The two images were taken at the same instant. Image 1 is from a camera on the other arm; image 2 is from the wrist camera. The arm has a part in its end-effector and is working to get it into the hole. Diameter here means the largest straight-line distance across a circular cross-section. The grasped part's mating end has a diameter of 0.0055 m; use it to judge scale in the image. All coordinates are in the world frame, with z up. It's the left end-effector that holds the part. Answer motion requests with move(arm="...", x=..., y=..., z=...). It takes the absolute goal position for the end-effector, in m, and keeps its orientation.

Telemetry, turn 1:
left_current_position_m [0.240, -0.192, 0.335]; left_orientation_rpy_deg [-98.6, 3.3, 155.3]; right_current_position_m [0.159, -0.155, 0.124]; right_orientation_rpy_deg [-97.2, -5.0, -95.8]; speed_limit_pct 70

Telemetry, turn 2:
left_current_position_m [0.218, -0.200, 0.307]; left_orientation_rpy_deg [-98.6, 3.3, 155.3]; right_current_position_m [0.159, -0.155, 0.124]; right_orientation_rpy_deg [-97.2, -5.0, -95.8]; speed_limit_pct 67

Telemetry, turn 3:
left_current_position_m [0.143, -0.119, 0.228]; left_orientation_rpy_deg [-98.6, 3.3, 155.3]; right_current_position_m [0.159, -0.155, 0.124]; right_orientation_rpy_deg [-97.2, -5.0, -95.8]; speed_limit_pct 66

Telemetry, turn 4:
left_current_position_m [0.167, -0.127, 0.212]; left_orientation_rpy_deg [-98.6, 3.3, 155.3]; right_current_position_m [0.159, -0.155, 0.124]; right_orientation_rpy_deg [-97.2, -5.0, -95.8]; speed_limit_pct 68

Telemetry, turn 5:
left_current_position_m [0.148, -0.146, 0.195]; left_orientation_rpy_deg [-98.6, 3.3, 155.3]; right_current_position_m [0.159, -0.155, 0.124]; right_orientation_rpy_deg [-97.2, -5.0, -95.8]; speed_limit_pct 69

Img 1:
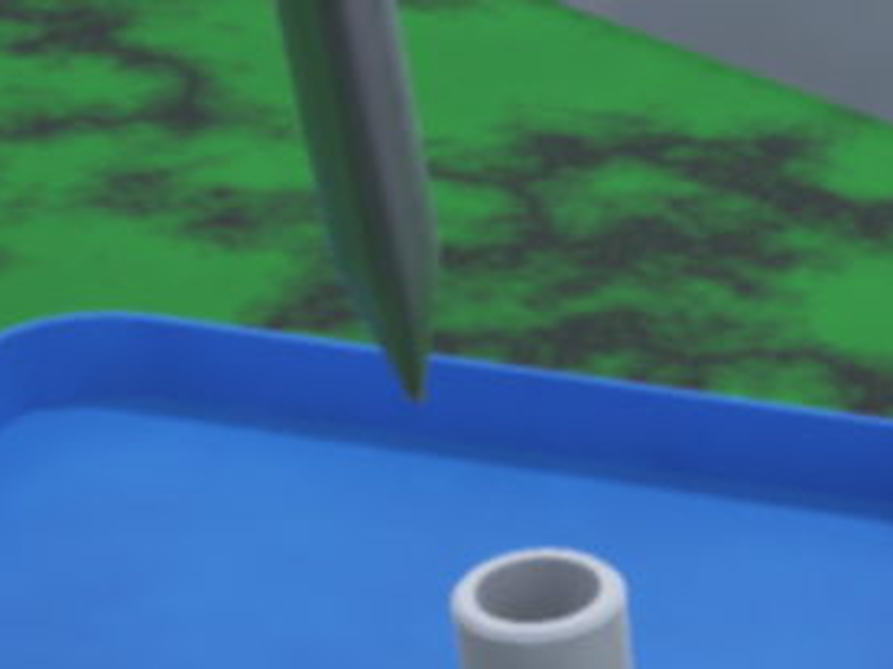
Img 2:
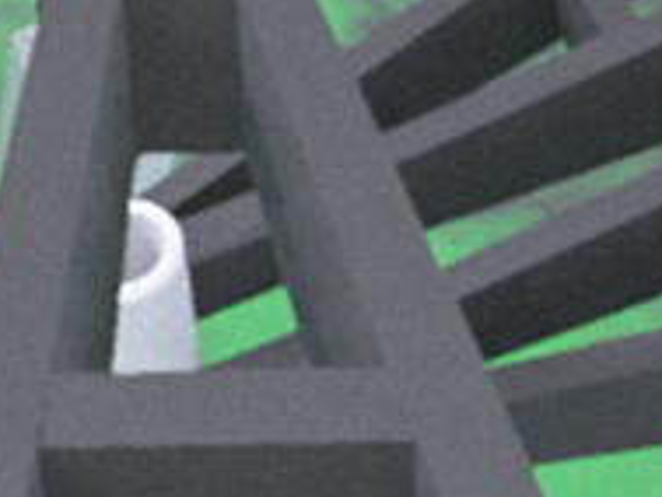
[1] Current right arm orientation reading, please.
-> [-97.2, -5.0, -95.8]
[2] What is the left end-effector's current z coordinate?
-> 0.195
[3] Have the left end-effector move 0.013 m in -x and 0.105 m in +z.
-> move(arm="left", x=0.135, y=-0.146, z=0.300)
